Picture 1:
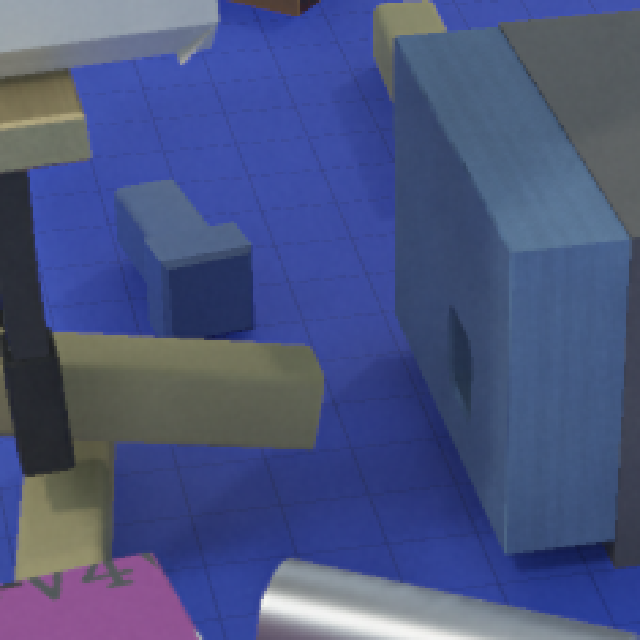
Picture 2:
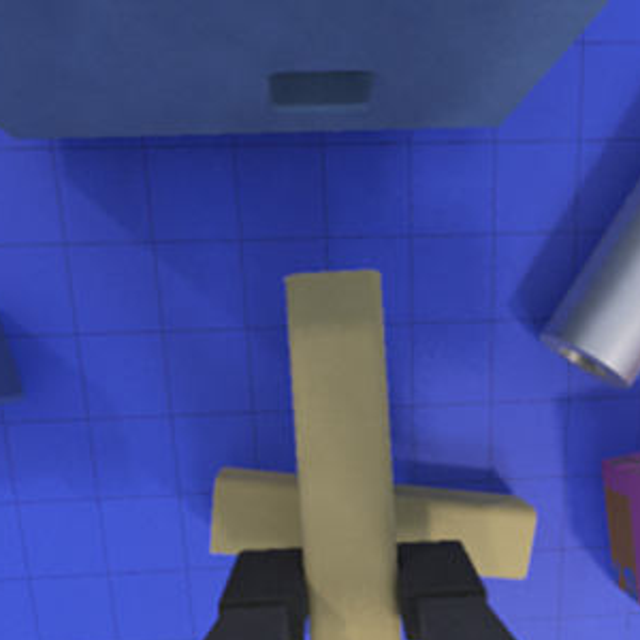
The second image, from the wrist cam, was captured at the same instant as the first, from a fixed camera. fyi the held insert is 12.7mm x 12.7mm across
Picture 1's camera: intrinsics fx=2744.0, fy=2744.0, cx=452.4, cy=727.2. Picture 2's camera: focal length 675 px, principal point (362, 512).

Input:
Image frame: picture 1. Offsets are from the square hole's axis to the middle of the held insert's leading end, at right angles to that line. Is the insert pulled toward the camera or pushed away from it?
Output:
pushed
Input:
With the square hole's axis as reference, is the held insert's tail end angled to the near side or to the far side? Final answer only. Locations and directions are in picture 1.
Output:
Near side
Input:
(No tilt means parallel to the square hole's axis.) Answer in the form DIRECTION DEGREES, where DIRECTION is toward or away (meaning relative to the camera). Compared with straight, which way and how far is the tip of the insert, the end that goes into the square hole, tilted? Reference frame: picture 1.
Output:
away 6
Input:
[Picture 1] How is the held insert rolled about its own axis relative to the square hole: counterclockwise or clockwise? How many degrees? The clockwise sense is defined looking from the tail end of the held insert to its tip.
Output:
3° counterclockwise
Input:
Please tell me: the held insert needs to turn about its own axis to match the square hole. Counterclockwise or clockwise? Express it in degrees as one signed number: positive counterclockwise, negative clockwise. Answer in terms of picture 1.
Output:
-3
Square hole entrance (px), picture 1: (459, 364)
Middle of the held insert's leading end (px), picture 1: (310, 397)
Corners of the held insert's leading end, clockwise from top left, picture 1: (308, 340), (326, 379), (312, 455), (295, 415)
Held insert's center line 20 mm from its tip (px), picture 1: (179, 391)
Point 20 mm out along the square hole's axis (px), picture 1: (330, 379)
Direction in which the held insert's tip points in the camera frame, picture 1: [0.95, 0.01, 0.31]
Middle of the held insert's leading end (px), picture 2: (333, 285)
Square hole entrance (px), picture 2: (322, 93)
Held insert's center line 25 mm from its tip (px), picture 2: (344, 464)
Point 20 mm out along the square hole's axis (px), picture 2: (331, 259)
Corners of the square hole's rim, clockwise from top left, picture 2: (266, 74), (379, 72), (369, 109), (272, 112)
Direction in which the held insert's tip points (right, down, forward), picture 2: [-0.06, -1.00, -0.06]
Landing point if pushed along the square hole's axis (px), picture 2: (323, 100)
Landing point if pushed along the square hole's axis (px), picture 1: (460, 380)
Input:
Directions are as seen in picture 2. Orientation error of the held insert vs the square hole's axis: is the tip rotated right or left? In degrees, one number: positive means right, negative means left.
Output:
-1
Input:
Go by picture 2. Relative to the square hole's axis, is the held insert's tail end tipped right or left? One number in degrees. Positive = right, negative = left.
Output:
1
